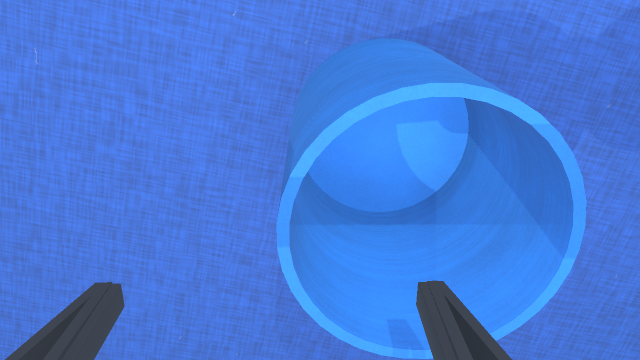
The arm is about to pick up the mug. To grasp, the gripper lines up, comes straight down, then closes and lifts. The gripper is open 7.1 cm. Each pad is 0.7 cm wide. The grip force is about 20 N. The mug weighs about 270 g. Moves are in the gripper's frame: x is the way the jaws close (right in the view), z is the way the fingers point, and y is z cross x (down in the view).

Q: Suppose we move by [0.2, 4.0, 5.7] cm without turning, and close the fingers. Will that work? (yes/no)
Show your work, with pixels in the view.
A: Open fingertips: [195, 294] and [383, 293]
Their height above the table: 6.6 cm
Way in: a finger hits the mug at [404, 352].
Answer: no
